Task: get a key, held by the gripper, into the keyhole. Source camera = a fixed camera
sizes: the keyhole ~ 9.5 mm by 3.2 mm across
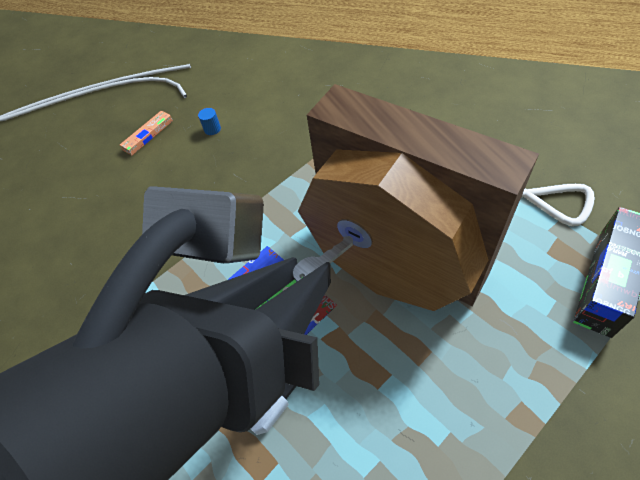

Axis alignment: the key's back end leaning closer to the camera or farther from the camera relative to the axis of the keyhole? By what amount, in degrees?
Farther, 6°
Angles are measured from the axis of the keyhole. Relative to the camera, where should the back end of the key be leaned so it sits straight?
Toward the camera
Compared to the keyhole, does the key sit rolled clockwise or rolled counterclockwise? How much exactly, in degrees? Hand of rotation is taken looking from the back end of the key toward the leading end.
Can't tell exactly from this view: somewhere between 4° counterclockwise and 40° counterclockwise. A closer look or another angle would help.
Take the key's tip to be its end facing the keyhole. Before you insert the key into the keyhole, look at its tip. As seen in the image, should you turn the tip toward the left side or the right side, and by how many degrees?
The left side, 15 degrees
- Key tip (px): (351, 238)
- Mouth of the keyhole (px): (354, 234)
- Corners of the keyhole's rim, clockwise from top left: (348, 230), (360, 236), (360, 238), (348, 233)
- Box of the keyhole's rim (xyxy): [348, 230, 360, 238]
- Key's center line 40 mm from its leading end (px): (307, 273)
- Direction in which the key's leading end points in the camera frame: [0.75, -0.59, 0.31]
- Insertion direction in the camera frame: [0.54, -0.72, 0.42]
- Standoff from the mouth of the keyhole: 3.7 mm
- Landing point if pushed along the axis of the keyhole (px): (354, 234)
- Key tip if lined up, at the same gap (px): (351, 238)
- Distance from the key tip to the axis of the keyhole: 0.1 mm
